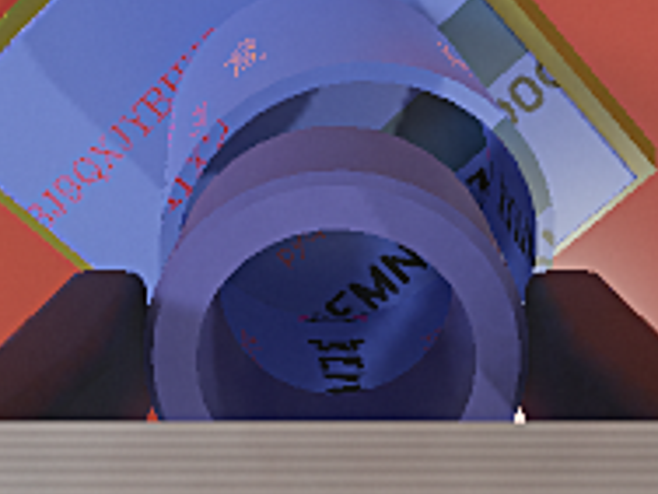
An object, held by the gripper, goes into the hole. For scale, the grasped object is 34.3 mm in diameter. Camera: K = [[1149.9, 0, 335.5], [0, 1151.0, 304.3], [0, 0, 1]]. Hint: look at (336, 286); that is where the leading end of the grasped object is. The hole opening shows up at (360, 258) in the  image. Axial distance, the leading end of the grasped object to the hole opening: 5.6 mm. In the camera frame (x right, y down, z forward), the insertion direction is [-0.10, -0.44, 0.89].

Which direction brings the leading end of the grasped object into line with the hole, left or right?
right
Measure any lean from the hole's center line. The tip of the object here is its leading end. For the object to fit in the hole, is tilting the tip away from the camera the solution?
No
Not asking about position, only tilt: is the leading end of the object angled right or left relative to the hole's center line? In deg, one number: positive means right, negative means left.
4
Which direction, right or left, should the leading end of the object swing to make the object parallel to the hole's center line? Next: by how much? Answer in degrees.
4 deg left
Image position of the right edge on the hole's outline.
(535, 212)
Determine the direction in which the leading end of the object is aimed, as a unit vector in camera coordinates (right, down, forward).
[0.00, -0.33, 0.94]
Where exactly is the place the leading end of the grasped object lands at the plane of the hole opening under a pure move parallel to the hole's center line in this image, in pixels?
(330, 264)
